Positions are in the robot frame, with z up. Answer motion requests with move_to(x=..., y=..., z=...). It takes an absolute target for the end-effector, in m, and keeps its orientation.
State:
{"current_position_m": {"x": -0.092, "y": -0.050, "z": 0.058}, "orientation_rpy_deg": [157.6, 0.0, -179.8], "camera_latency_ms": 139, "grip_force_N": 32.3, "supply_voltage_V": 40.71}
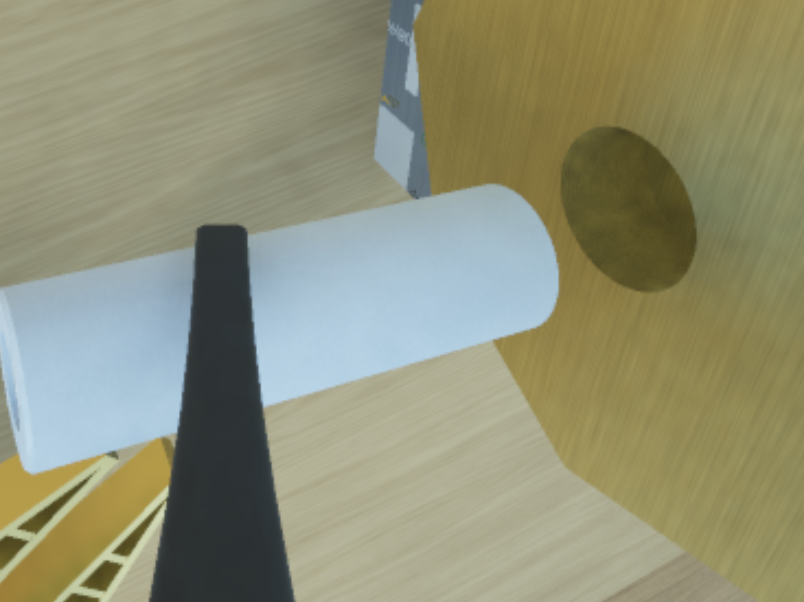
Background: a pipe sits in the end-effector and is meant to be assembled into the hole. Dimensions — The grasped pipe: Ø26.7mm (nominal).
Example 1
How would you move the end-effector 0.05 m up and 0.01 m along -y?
move_to(x=-0.092, y=-0.060, z=0.108)
